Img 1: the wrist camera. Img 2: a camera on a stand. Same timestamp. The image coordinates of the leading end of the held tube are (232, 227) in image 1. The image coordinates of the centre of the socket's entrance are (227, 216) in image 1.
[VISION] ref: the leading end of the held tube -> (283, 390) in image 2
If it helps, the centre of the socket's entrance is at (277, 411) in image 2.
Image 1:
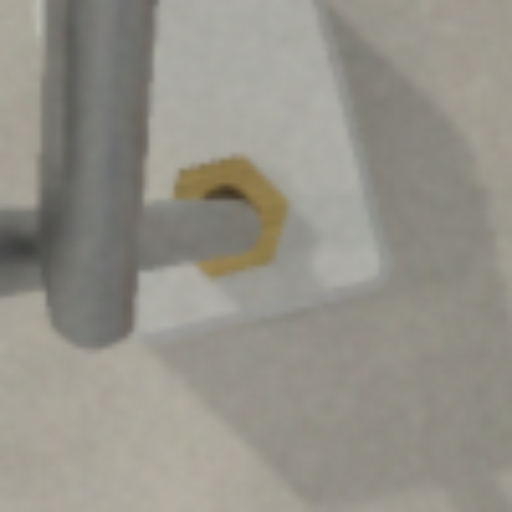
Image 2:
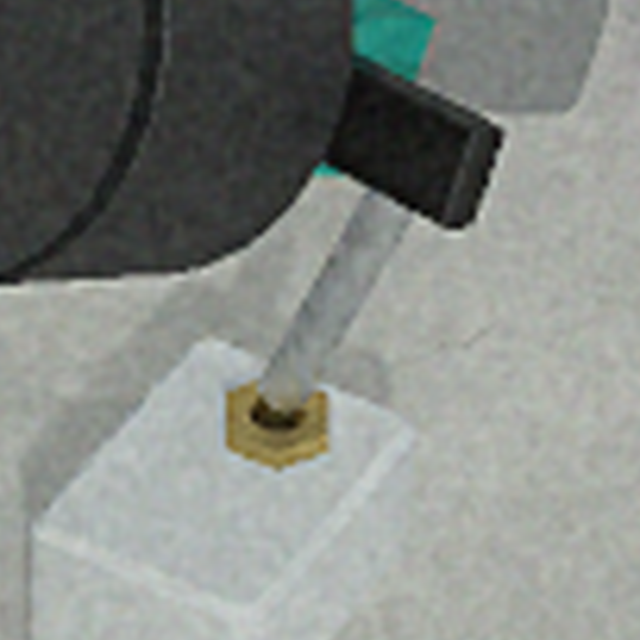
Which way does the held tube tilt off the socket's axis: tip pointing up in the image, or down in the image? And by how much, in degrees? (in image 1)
1° up
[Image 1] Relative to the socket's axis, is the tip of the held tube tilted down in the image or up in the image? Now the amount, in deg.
1° up
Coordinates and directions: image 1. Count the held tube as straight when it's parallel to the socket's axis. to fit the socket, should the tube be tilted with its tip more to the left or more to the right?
left
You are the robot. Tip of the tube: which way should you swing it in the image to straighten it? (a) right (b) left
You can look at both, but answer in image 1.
b
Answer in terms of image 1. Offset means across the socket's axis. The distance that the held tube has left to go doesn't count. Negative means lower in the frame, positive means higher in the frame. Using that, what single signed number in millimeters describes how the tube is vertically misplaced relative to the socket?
-1.2 mm
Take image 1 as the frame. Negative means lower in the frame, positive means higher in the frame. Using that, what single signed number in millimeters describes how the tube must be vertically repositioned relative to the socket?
+1.2 mm
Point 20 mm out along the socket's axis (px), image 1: (246, 219)
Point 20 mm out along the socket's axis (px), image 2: (284, 304)
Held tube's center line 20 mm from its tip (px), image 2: (328, 311)
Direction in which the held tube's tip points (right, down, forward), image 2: [-0.21, 0.55, 0.81]
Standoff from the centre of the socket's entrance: 3.1 mm
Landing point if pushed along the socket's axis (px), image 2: (282, 407)
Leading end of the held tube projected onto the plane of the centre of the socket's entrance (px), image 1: (229, 226)
